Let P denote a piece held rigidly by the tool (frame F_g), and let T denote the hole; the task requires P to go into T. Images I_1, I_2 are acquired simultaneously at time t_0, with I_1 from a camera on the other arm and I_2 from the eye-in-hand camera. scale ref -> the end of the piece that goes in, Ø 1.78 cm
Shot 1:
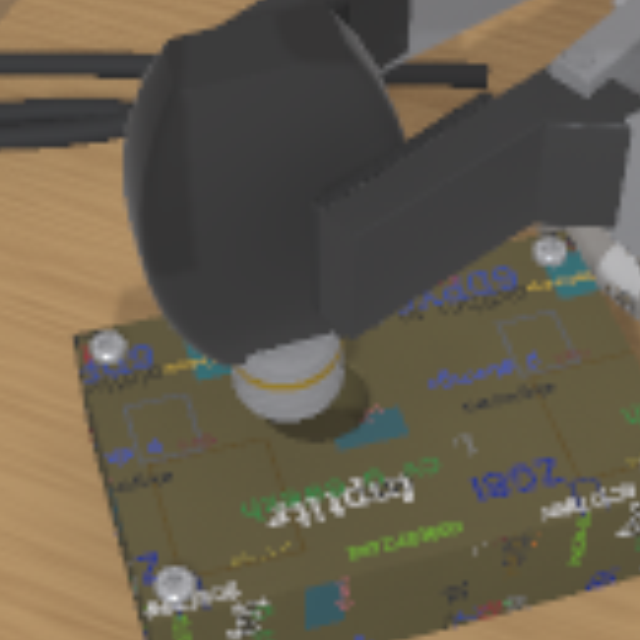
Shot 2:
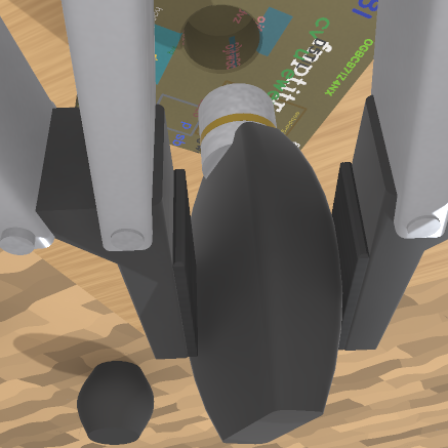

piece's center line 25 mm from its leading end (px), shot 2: [245, 197]
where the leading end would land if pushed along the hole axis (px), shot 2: [233, 68]
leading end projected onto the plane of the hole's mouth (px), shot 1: [290, 432]
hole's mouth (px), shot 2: [221, 40]
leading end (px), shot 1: [288, 377]
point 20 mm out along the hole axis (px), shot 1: [315, 318]
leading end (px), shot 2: [235, 108]
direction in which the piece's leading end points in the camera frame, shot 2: [-0.08, -0.87, 0.49]
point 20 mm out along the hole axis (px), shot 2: [224, 99]
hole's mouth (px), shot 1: [315, 396]
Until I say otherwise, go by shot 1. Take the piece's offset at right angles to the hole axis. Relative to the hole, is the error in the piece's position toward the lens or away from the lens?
Toward the lens
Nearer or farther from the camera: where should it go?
farther
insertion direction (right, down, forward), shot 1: [-0.01, 0.70, 0.72]
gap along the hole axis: 14 mm
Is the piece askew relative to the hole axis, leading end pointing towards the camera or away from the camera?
away
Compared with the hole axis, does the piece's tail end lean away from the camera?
no
